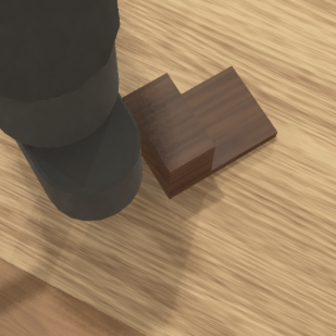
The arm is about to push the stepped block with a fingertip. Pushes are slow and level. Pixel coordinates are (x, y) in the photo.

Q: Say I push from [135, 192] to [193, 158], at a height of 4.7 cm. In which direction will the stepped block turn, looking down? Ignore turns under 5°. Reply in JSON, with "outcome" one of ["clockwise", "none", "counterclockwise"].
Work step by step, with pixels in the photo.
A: In the photo, it goes mostly right.
The center of mass is at [179, 133]. Projected to the push's height, it's at [180, 121].
The push's line passes below the center of mass.
Pushing right, below the center of mass, turns it counterclockwise.
Answer: {"outcome": "counterclockwise"}
